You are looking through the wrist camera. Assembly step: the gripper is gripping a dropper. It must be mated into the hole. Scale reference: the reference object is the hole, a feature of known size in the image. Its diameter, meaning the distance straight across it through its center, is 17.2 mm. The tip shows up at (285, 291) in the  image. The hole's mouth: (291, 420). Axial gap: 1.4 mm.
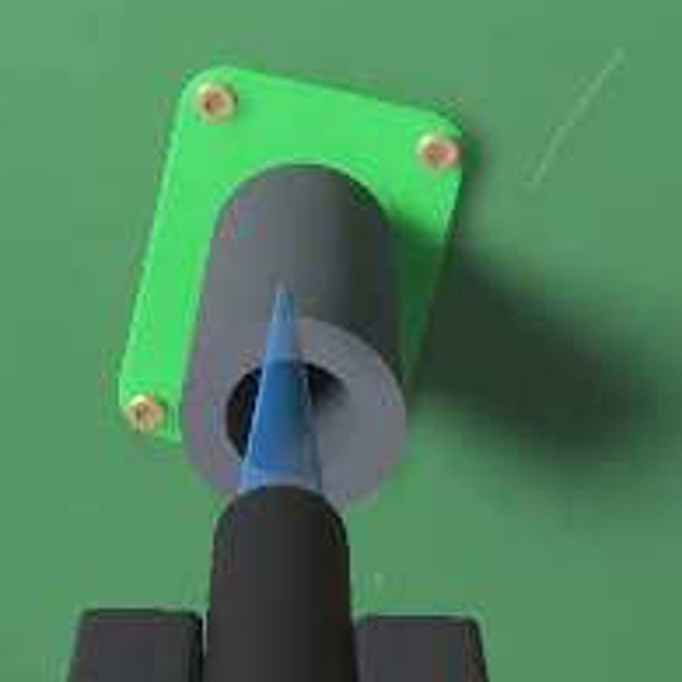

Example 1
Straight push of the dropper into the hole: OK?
Not yet. Shift the dropper 18.9 mm away from the camera. Then guide it straight in.
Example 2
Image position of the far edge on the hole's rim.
(287, 477)
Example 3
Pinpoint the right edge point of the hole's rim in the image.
(358, 425)
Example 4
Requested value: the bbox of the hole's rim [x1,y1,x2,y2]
[224, 360, 358, 477]
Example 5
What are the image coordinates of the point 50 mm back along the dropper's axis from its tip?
(280, 547)
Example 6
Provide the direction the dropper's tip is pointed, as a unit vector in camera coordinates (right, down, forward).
[0.05, -0.29, 0.96]
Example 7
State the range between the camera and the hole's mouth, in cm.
20.2 cm
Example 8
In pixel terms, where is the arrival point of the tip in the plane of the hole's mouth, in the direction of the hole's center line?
(286, 285)
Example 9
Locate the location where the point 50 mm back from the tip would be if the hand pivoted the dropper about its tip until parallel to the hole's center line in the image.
(264, 542)
